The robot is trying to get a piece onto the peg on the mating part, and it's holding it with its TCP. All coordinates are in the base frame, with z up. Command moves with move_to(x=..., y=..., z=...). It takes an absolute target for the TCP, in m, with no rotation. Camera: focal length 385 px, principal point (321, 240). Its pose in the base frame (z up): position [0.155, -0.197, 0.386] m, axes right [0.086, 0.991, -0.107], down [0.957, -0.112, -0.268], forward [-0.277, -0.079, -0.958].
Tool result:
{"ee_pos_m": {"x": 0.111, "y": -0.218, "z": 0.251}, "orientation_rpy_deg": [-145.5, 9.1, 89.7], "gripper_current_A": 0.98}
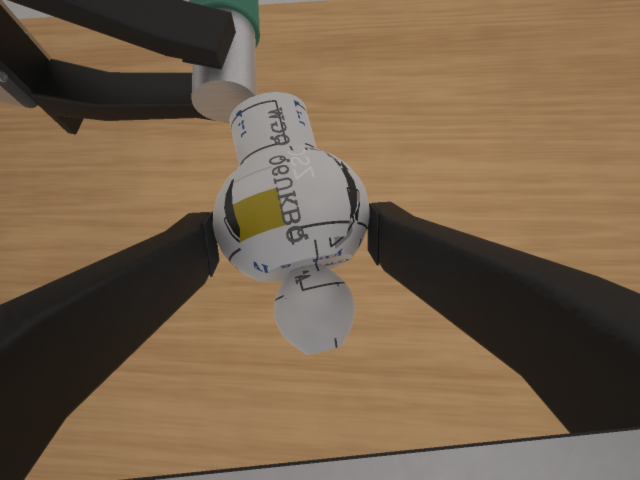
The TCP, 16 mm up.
move_to(x=0.111, y=-0.218, z=0.267)
